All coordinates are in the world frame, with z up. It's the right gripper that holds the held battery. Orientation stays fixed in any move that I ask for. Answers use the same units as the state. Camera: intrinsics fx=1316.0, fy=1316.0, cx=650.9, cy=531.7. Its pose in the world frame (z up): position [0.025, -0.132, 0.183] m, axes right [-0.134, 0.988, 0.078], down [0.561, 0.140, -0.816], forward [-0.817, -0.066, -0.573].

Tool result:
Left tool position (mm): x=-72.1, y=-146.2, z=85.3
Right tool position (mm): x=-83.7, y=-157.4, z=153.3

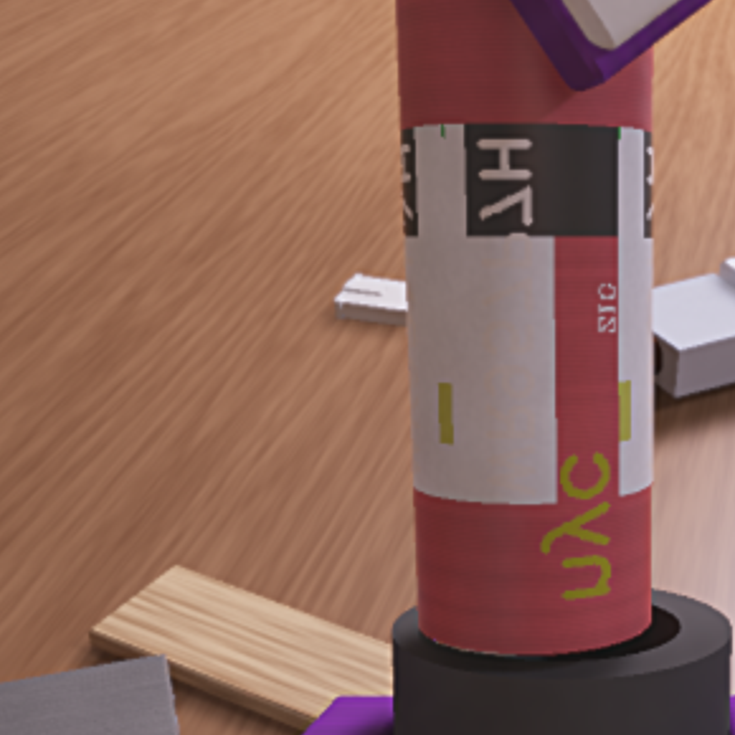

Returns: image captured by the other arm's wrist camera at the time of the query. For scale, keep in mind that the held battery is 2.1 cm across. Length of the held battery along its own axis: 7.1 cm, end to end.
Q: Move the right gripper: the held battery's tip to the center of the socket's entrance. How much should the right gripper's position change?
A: x=-3.8, y=1.9, z=-2.9
